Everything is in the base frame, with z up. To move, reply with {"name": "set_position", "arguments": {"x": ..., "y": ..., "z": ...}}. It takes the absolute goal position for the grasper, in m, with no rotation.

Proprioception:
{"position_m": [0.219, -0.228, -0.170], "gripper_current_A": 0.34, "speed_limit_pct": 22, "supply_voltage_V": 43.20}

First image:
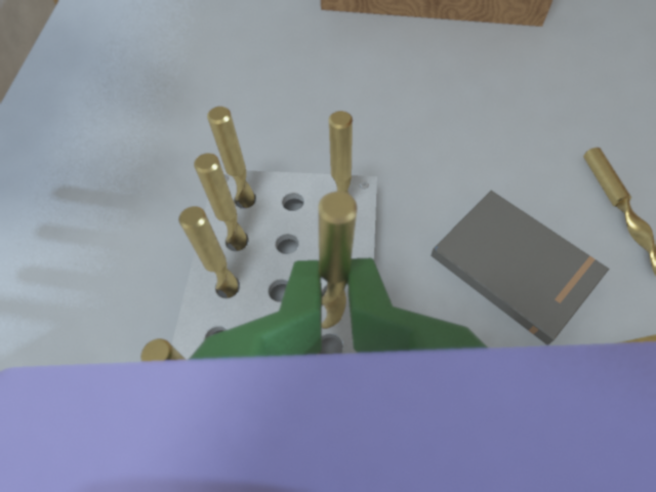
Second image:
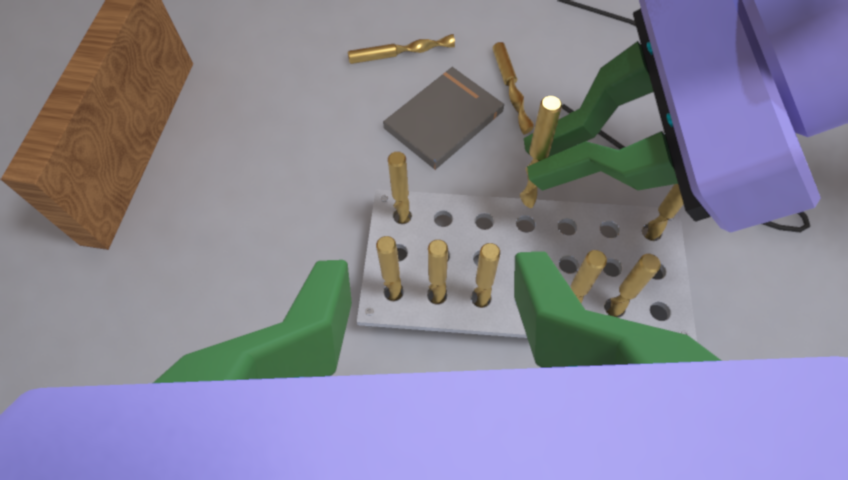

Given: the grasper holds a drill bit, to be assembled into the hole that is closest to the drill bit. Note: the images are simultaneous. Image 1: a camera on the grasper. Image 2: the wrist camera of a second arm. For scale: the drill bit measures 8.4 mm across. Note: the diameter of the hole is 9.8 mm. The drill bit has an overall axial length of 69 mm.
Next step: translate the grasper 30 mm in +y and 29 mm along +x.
{"name": "set_position", "arguments": {"x": 0.248, "y": -0.198, "z": -0.170}}
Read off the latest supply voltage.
43.20 V
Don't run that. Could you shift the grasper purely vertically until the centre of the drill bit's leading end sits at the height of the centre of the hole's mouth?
{"name": "set_position", "arguments": {"x": 0.219, "y": -0.228, "z": -0.190}}
